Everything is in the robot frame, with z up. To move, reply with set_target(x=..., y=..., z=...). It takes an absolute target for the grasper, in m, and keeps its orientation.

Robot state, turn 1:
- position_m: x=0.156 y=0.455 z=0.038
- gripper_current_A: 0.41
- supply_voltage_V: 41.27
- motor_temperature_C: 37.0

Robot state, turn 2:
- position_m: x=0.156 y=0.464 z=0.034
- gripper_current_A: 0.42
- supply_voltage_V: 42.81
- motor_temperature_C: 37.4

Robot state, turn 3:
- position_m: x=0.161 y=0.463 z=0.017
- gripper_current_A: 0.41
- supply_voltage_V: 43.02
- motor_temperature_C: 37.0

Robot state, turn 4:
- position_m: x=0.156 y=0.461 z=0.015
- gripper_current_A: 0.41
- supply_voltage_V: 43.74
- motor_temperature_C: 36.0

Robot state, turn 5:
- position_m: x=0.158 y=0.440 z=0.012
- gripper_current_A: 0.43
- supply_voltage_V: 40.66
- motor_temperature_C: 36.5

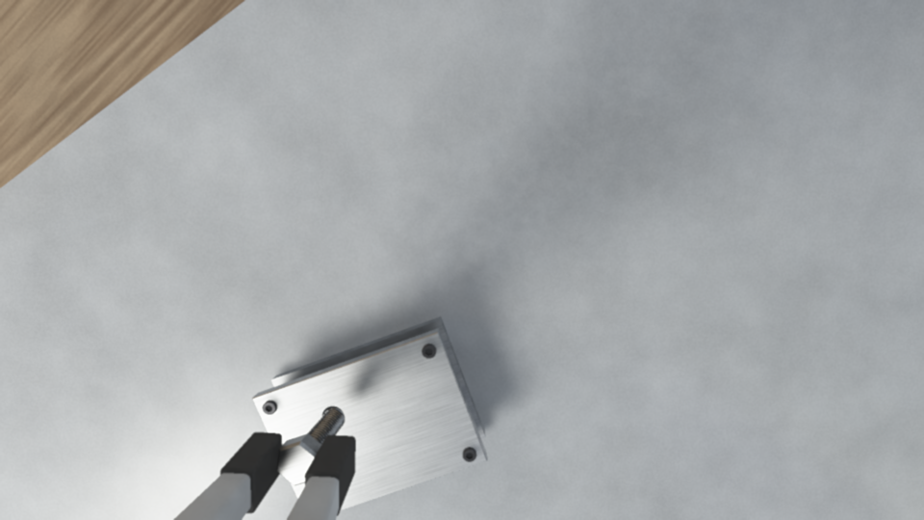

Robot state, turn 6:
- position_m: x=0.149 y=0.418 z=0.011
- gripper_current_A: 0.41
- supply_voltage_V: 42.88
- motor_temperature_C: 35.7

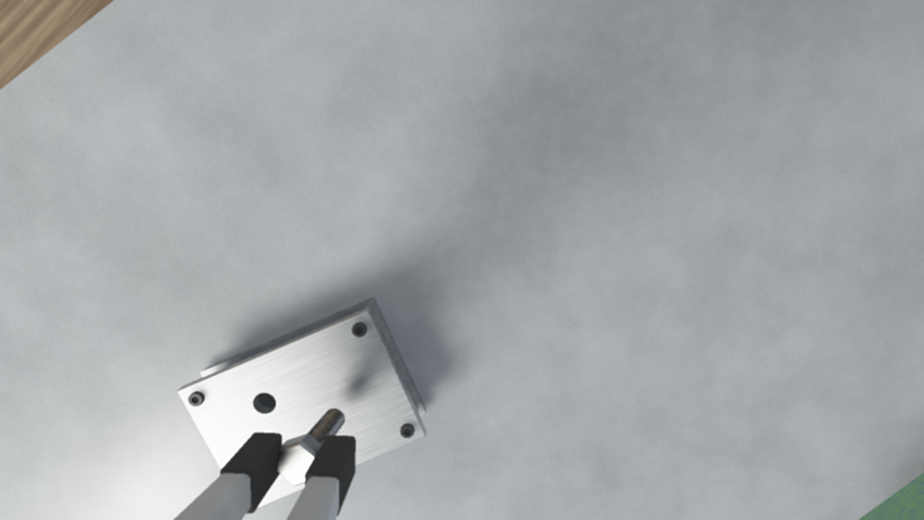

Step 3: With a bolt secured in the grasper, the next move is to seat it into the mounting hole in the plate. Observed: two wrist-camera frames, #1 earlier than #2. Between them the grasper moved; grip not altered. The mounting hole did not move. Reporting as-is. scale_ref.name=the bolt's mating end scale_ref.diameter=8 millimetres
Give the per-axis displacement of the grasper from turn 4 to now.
x=-0.007 y=-0.043 z=-0.004
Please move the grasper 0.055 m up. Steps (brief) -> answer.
Now at x=0.149 y=0.418 z=0.011
Move by x=0.000 y=0.000 z=0.055
x: 0.149 + 0.000 = 0.149
y: 0.418 + 0.000 = 0.418
z: 0.011 + 0.055 = 0.066
Answer: set_target(x=0.149, y=0.418, z=0.066)
